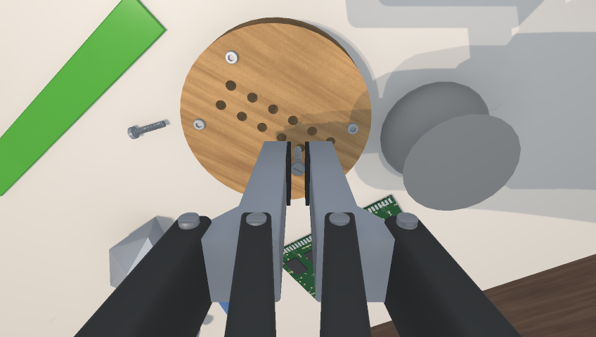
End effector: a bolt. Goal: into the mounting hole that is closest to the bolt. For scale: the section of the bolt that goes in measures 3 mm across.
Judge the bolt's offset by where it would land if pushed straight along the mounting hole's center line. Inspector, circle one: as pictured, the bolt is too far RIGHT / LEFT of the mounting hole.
Left
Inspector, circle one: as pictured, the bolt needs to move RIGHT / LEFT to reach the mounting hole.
Right
